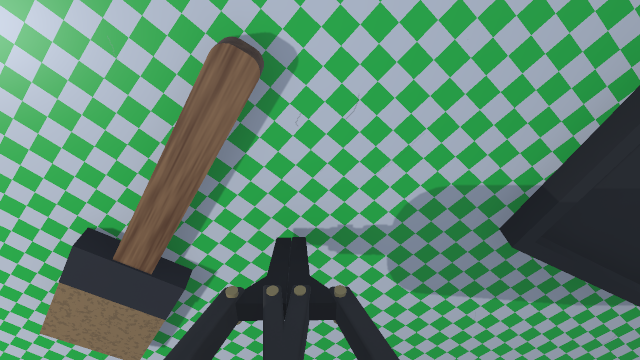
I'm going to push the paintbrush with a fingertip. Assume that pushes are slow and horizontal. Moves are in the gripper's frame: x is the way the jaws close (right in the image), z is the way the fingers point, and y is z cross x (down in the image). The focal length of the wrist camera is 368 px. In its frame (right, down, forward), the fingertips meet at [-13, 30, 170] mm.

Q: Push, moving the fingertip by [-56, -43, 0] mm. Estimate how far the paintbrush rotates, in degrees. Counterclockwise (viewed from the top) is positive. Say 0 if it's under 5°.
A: 18
